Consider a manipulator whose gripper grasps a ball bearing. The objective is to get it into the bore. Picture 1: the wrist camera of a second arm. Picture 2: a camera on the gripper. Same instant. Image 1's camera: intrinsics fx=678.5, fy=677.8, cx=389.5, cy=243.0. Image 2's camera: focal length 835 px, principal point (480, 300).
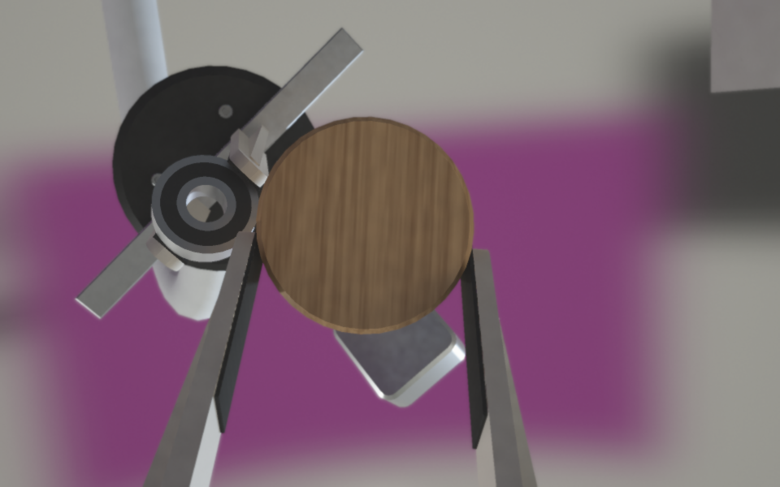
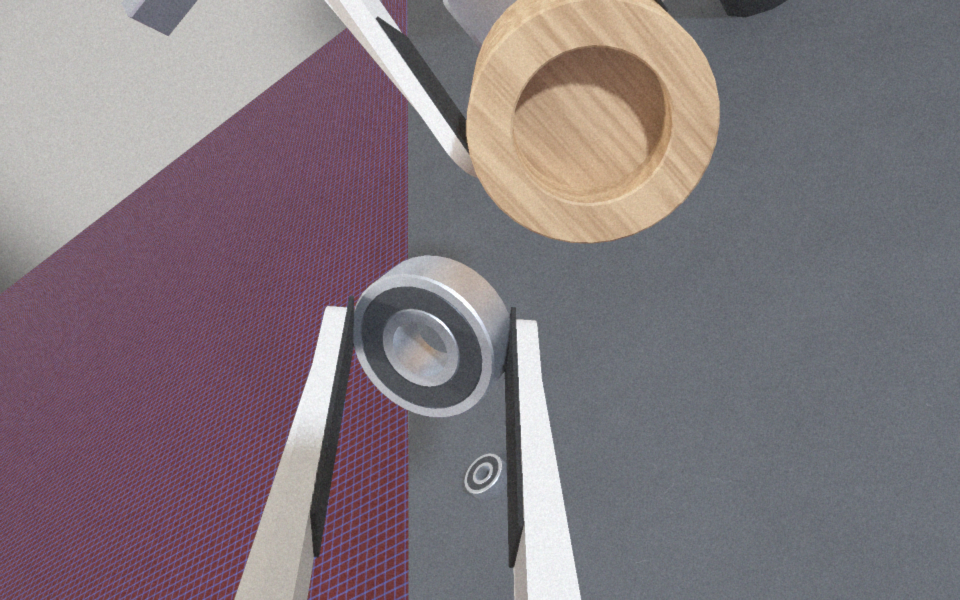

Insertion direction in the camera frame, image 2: [0.03, -0.47, 0.88]
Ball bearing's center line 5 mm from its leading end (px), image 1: (205, 210)
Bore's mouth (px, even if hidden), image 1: (362, 229)
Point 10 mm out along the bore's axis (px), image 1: (361, 231)
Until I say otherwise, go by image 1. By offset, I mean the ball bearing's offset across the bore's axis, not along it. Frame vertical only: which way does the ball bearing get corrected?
Toward the bottom
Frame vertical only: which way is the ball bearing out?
Toward the top
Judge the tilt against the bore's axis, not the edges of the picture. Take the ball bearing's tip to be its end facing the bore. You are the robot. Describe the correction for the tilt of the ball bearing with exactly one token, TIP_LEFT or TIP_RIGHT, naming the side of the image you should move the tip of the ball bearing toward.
TIP_LEFT
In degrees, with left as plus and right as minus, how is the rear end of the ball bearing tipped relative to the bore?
+15.1°
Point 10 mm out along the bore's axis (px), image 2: (598, 149)
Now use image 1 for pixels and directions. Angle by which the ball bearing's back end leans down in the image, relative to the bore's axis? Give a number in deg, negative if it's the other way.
15.2
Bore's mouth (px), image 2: (592, 129)
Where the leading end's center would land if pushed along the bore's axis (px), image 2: (448, 289)
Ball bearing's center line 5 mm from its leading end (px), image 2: (427, 341)
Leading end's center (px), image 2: (442, 327)
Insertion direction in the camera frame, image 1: [0.06, -0.02, -1.00]
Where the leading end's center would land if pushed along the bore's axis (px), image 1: (194, 198)
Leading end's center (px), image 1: (206, 203)
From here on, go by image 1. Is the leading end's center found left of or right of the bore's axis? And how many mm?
34 mm left
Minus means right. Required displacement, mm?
-34 mm
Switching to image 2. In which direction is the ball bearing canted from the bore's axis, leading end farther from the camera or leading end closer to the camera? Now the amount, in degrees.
2.6° farther
